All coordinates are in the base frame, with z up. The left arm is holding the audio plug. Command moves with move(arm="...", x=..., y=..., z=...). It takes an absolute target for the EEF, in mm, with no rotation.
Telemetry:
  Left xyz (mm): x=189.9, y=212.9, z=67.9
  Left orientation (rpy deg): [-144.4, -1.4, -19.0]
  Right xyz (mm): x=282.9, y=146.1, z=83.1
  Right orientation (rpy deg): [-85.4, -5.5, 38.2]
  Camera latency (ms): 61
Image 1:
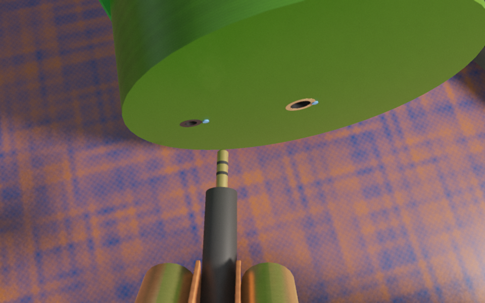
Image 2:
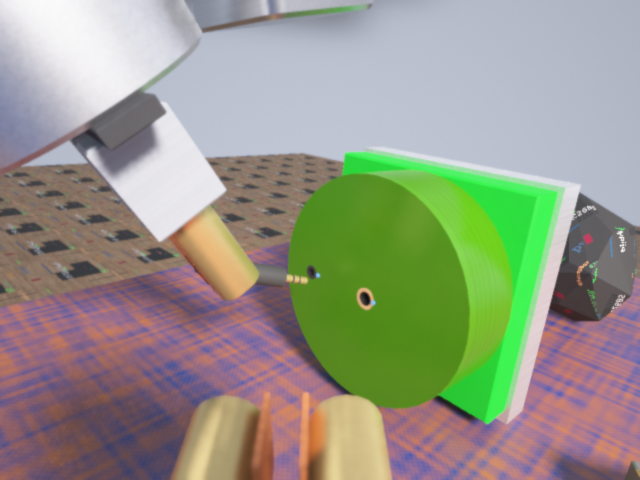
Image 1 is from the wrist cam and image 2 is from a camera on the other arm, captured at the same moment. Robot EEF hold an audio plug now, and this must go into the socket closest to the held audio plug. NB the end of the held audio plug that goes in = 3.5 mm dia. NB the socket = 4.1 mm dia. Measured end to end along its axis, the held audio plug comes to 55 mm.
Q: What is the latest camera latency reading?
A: 61 ms
